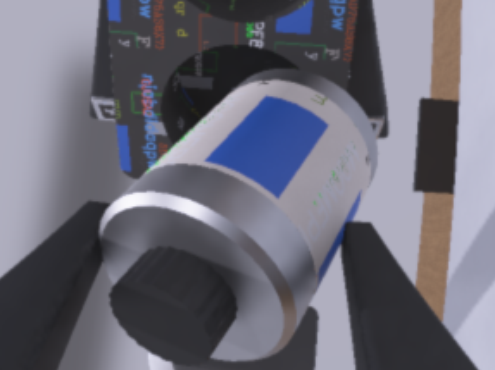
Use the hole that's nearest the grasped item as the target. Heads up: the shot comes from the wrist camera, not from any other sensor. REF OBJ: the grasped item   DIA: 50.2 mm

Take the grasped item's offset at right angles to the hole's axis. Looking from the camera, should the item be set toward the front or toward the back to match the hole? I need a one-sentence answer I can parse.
It should be set toward the back.

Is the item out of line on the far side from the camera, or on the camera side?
On the camera side, 2.6 mm.

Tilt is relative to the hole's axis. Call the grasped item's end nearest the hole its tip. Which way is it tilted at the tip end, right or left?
right

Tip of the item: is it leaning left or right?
Right.

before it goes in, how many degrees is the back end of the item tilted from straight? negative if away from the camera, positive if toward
+2°

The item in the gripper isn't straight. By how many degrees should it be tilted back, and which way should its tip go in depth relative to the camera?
2°, tip toward the camera

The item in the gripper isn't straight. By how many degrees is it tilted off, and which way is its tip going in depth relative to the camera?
2°, tip away from the camera

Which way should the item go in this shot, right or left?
It should go left.

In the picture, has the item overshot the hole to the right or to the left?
It has overshot to the right.

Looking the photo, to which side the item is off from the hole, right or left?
Right
